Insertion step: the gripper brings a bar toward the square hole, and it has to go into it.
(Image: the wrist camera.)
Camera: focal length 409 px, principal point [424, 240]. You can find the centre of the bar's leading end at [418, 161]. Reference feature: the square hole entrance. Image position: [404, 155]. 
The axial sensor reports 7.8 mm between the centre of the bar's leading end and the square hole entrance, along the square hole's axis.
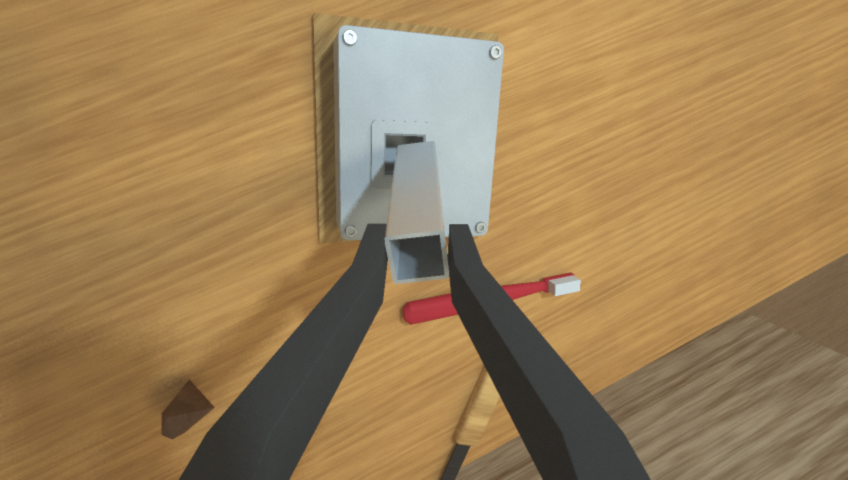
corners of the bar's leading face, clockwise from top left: [396, 145], [435, 140], [439, 176], [402, 181]
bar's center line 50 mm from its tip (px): [418, 205]
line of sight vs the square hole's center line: 14 degrees
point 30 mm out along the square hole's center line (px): [419, 161]
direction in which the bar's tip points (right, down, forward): [-0.01, -0.53, 0.85]
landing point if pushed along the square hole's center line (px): [414, 160]

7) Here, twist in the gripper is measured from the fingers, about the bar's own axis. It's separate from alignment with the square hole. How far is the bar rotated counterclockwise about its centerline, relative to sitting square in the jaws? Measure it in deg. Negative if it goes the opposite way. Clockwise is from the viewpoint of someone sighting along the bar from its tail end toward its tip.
8

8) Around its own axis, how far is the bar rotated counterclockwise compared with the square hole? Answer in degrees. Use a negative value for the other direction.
12

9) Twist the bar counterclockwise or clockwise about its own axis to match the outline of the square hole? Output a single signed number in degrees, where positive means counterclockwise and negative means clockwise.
-12

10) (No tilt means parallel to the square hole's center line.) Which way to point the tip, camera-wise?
Toward the camera.

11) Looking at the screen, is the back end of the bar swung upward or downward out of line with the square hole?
downward

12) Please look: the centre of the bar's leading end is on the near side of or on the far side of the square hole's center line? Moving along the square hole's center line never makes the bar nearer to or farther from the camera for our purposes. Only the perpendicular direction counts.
far side
